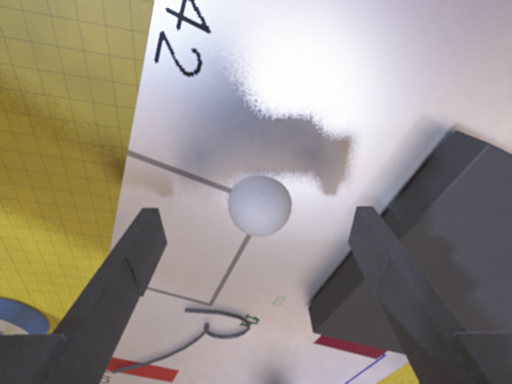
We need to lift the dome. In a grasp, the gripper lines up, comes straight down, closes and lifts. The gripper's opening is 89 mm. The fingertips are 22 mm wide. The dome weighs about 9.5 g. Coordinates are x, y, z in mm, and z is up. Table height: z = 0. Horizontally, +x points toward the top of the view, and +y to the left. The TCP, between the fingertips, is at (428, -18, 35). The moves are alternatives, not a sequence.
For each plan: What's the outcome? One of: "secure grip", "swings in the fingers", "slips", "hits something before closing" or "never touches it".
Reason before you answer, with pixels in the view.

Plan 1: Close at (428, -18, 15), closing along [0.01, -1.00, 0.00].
Open fingertips: (175, 202) and (339, 201)
Their height above the table: 15 mm
Way in: clear.
The fingers overlap it by 5 mm from their tips.
They meet a corner or a slope.
That's too steep for friction to hold.
Answer: slips

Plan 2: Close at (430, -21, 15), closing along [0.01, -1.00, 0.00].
Open fingertips: (179, 201) and (345, 200)
Their height above the table: 15 mm
Way in: clear.
The fingers overlap it by 4 mm from their tips.
They meet a corner or a slope.
That's too steep for friction to hold.
Answer: slips
